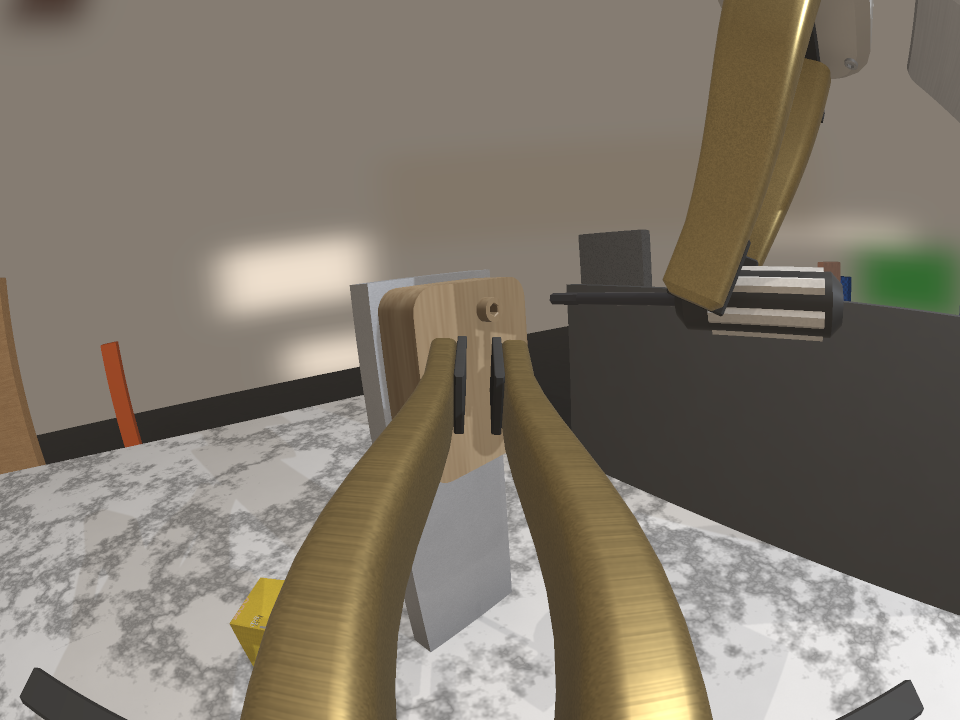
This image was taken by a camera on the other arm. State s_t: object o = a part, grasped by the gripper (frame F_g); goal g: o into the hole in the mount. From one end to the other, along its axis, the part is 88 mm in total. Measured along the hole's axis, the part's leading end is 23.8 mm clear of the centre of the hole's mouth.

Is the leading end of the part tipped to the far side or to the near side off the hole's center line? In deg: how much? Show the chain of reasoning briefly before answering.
If it were straight, the part would be seen about 55° from end-on
It's seen about 57° from end-on
Its back end leans 57 - 55 = 2° to the far side, so its leading end points to the near side
Answer: near side, 2°
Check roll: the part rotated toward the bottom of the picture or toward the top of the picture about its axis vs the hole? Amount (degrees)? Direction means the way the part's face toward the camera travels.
Hard to tell from this view: somewhere between 21° up and 11° down. A closer look or another angle would help.
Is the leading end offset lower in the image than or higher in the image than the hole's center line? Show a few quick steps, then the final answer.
Leading end at (552, 298), hole at (494, 309)
Gap along the axis ≈ 23.8 mm
Pushed straight in, it lands at (497, 298)
Its miss has a component of 11.5 px toward the top of the picture
Scale that way ≈ 2.78 px/mm
Offset = 11.5 / 2.78 = 4.1 mm
Answer: higher
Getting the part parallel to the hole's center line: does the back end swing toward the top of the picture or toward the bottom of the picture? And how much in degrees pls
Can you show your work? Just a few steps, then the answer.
Leading end at (552, 298)
50 mm back along its center line: (704, 300)
If it were straight, that would be at (703, 303)
The difference has a component of 4.1 px toward the top of the picture
At about 3.72 px/mm, that's 4.1 / 3.72 = 1.1 mm
Its back end leans asin(1.1 / 50) = 1° that way, so its leading end points toward the bottom of the picture
Answer: down, 1°
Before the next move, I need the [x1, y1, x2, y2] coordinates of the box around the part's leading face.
[549, 293, 555, 304]
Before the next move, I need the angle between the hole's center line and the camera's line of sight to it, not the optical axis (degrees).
48°
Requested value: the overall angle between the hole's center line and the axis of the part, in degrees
3°
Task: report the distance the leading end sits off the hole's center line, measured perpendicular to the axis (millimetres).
4.5 mm
